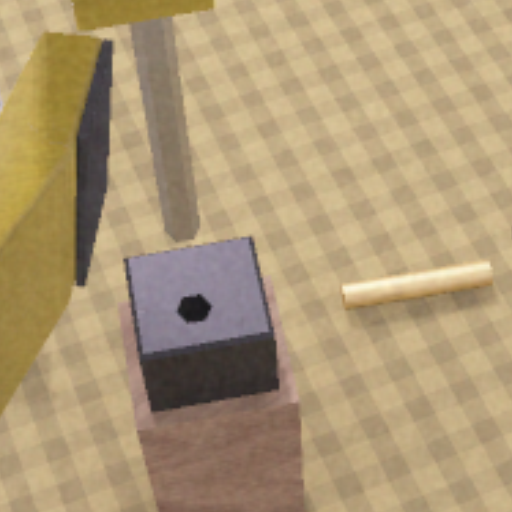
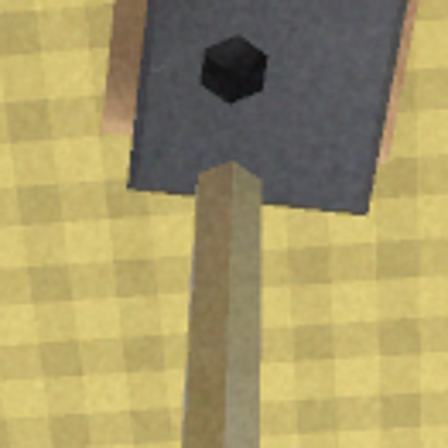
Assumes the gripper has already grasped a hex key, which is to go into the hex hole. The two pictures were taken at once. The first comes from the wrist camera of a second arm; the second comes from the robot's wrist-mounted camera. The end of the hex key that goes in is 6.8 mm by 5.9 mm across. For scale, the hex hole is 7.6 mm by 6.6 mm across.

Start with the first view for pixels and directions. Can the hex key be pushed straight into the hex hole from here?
Yes. It's lined up and straight, so push it straight in.
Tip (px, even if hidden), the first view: x=182, y=229
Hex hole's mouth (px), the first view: x=194, y=308
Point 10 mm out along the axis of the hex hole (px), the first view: x=189, y=281
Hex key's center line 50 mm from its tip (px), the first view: x=154, y=45
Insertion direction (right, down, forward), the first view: [0.06, 0.59, 0.80]
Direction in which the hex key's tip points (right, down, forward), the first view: [0.06, 0.59, 0.80]
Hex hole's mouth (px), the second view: x=233, y=69
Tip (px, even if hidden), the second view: x=228, y=192
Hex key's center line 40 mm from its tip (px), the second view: x=220, y=418
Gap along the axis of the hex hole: 27.6 mm
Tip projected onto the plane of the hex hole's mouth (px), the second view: x=232, y=71
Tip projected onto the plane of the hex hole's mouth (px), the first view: x=195, y=309
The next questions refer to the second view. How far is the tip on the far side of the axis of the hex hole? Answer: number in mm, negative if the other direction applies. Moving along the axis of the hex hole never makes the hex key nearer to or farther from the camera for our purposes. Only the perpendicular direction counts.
0.2
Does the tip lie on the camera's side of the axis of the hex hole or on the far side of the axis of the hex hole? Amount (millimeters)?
Far side, 0.2 mm
